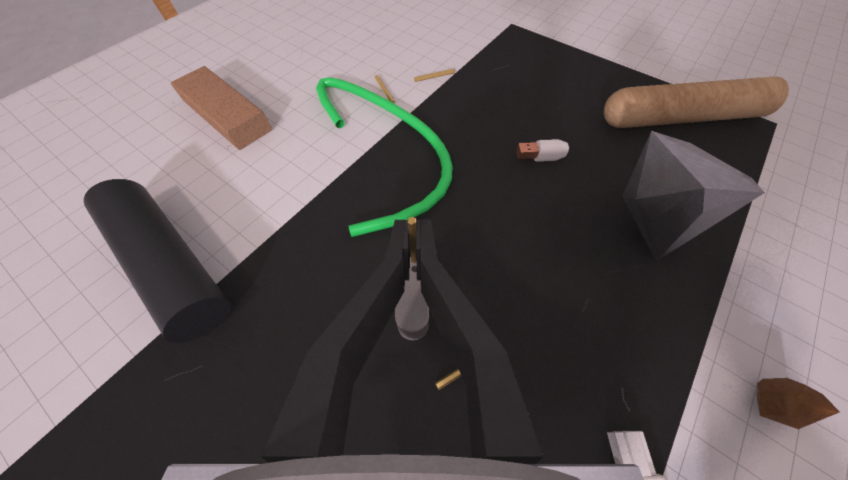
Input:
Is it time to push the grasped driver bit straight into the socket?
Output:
Yes. It's lined up and straight, so slide it straight in.
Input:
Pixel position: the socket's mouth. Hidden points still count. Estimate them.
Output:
(415, 268)
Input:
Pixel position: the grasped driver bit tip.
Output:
(414, 260)
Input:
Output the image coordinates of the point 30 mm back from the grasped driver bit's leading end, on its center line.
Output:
(412, 225)
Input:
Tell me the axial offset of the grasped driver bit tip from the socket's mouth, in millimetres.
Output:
9.7 mm
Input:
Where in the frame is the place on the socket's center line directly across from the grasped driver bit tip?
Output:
(414, 260)
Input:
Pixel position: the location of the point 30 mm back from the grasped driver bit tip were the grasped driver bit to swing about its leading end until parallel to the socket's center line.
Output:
(412, 225)
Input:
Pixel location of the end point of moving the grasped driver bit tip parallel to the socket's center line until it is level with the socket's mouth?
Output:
(415, 268)
